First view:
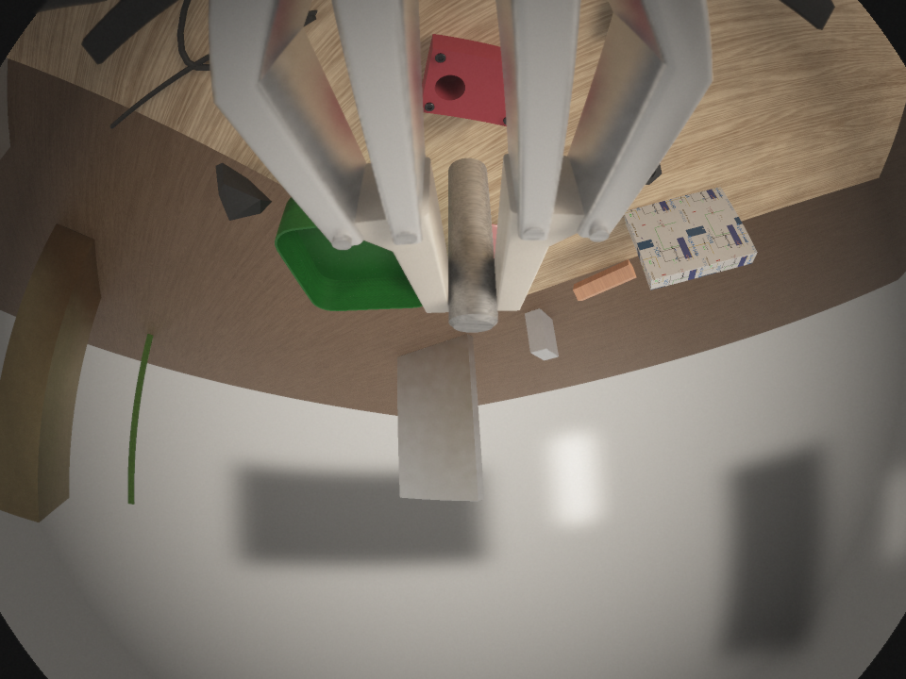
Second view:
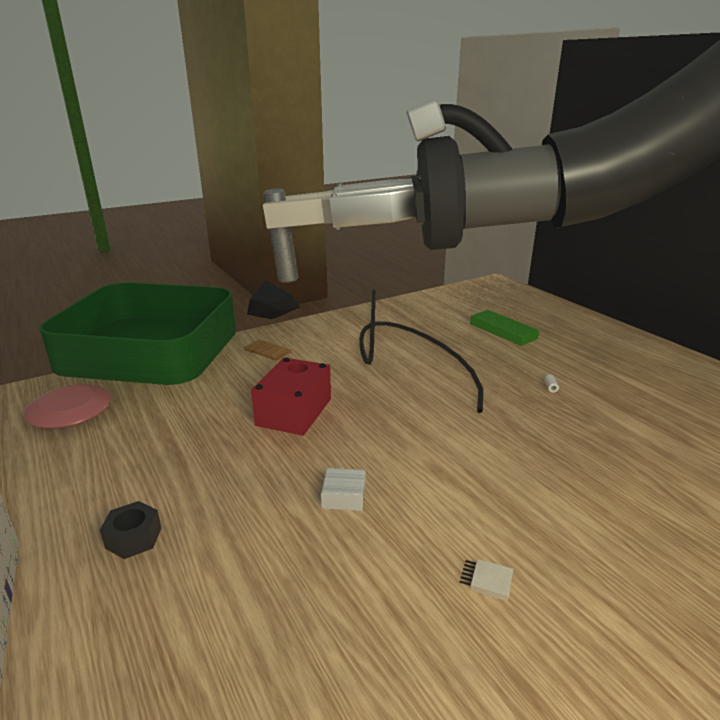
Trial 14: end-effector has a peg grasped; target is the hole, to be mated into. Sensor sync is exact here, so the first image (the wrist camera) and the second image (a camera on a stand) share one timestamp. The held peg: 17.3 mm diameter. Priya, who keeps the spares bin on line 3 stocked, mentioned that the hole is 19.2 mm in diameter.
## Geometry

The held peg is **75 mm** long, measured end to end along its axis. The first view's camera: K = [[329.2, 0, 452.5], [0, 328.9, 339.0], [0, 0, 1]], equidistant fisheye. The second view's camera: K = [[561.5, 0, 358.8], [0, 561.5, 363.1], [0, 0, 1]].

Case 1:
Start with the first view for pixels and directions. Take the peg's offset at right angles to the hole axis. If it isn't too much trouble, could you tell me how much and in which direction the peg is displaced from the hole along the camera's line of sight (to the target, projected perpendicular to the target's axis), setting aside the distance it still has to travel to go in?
2.5 mm away from the camera
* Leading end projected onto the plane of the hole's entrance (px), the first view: [456, 90]
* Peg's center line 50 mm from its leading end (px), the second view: [278, 221]
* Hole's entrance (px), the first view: [450, 87]
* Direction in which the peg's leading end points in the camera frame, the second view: [0.11, 0.90, 0.41]
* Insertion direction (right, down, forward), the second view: [0.00, 0.88, 0.47]

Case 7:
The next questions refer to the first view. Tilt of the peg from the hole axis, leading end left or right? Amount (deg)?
Right, 3°

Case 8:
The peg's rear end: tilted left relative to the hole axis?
Yes
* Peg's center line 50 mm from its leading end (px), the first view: [471, 264]
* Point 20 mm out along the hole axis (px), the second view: [296, 348]

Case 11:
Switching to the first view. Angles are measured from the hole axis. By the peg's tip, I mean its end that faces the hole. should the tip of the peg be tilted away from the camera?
yes

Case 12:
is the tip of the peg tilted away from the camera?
no
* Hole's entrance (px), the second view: [297, 368]
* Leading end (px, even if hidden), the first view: [467, 168]
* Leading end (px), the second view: [288, 280]
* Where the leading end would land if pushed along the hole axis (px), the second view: [294, 369]

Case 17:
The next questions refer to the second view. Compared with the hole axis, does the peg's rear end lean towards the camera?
No

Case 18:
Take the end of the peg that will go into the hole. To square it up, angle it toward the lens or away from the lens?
Away from the lens
